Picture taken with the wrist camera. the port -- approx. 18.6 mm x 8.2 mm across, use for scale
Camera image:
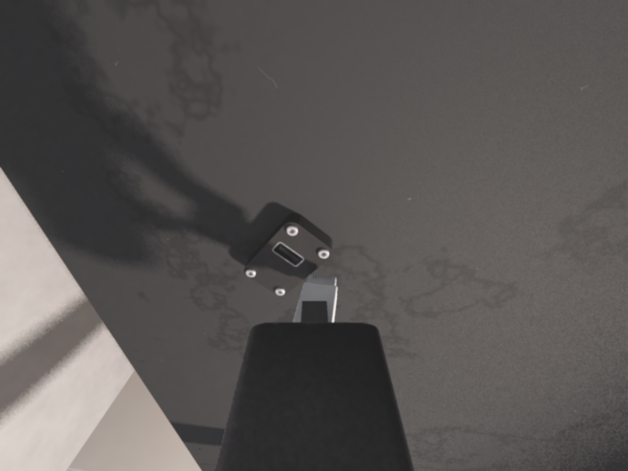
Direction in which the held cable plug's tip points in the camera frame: [0.16, -0.52, 0.84]
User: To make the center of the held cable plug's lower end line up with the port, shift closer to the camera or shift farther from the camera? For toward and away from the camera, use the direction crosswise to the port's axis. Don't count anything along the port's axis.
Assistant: Closer
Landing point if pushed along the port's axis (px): (322, 279)
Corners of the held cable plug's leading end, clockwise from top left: (308, 273), (336, 276), (335, 285), (309, 282)
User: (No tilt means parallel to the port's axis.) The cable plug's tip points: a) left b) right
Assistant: b
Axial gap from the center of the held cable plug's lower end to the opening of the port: 0.8 mm
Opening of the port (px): (288, 254)
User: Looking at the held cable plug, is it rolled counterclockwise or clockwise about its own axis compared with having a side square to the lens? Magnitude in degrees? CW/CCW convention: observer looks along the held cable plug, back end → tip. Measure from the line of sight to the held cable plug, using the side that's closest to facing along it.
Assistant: Counterclockwise, 8 deg
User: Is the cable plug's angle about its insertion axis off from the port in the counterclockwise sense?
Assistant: Yes.
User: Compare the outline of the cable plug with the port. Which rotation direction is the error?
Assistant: Counterclockwise
